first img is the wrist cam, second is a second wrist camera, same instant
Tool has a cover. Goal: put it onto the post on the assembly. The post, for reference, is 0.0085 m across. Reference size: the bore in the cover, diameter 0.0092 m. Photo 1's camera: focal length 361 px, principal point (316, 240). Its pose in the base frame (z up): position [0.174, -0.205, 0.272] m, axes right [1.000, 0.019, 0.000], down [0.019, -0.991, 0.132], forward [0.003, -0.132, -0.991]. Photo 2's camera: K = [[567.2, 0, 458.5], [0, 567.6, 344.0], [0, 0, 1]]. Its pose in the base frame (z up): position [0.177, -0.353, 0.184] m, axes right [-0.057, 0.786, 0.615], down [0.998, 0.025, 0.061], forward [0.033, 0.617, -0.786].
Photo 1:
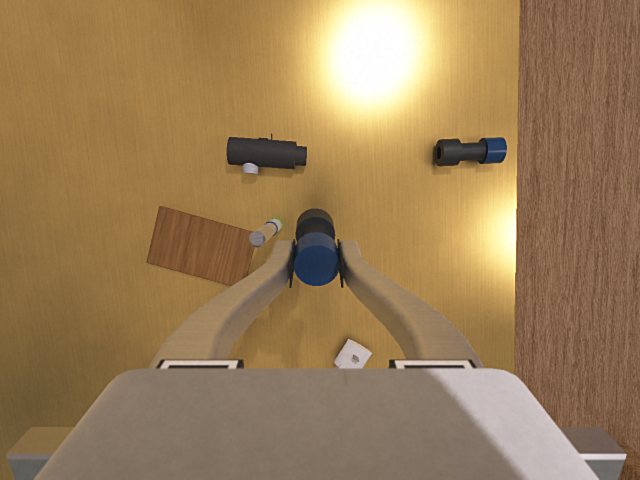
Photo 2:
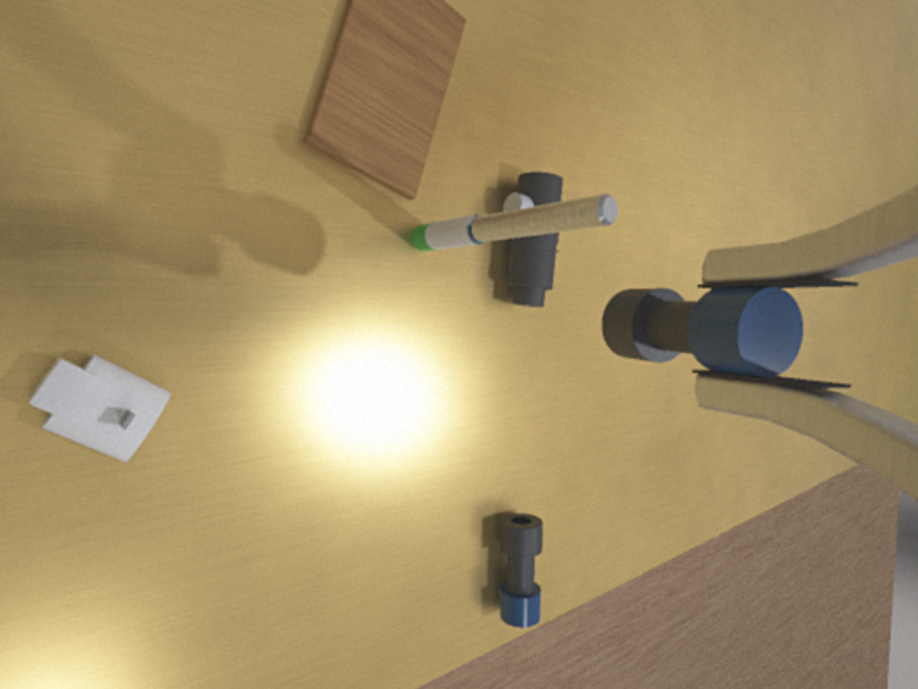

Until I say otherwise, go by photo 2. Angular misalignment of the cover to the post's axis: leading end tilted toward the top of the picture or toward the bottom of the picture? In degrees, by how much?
down, 1°
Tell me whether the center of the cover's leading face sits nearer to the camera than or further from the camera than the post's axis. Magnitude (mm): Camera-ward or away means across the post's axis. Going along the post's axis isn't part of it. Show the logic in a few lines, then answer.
Leading end at (629, 323), post at (610, 209)
Gap along the axis ≈ 2.7 mm
Pushed straight on, it lands at (621, 323)
Its miss has a component of 8.3 px further from the camera
Scale that way ≈ 2.3 px/mm
Offset = 8.3 / 2.3 = 3.6 mm
Answer: further, 3.6 mm
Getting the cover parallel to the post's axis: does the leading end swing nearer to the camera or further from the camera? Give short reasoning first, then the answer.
If it were straight, the cover would be seen about 55° from end-on
It's seen about 39° from end-on
Its rear end leans 55 - 39 = 16° nearer to the camera, so its leading end points further from the camera
Answer: nearer
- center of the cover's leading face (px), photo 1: (315, 225)
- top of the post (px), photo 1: (256, 239)
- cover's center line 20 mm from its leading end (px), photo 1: (315, 241)
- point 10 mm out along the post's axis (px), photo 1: (253, 242)
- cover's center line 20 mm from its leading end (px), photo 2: (684, 327)
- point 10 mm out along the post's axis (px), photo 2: (643, 204)
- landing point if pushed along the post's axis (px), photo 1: (315, 225)
